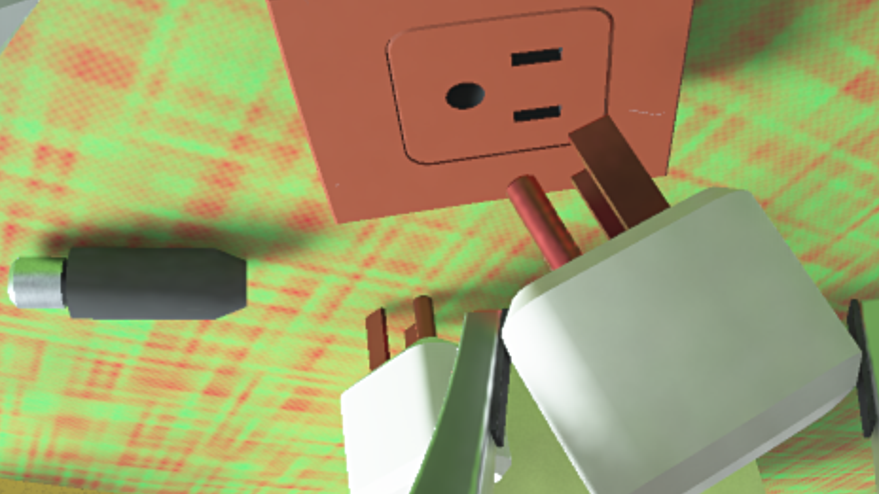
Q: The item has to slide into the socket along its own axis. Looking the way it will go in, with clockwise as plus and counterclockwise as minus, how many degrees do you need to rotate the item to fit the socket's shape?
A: +6°

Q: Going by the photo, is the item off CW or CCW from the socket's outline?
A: It's off 6° CCW.

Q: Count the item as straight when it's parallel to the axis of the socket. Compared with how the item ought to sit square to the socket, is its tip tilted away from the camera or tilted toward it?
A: Toward it

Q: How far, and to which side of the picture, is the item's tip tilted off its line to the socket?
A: 18° to the left

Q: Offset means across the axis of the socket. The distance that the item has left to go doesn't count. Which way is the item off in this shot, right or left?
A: It's off to the right.

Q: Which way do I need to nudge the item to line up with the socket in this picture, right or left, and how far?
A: Left, 5 mm

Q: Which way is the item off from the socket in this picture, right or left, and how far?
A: Right, 5 mm

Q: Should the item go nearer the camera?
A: No
